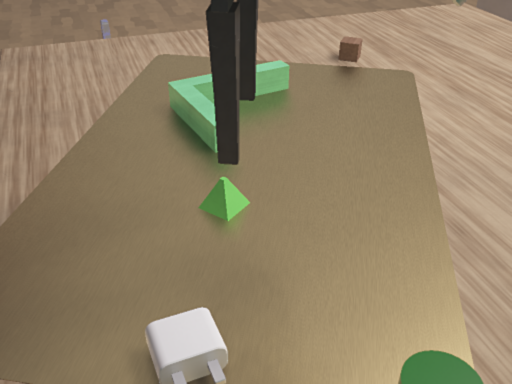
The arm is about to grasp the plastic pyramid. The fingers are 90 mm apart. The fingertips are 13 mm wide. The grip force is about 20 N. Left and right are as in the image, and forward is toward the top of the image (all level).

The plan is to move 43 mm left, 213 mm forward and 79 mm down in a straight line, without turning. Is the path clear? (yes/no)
no
